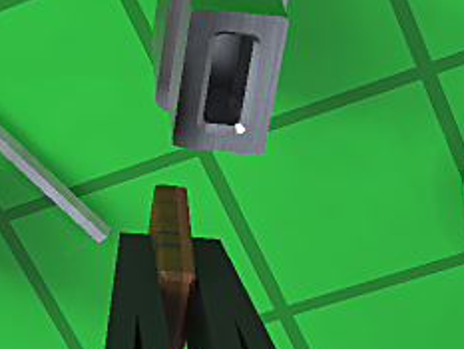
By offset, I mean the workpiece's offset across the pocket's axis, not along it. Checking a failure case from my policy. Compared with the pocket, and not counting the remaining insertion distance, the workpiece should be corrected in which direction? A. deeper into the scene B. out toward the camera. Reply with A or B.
B
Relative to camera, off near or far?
Far
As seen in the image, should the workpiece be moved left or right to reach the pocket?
Right
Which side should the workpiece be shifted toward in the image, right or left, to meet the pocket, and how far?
Right, 11.8 mm
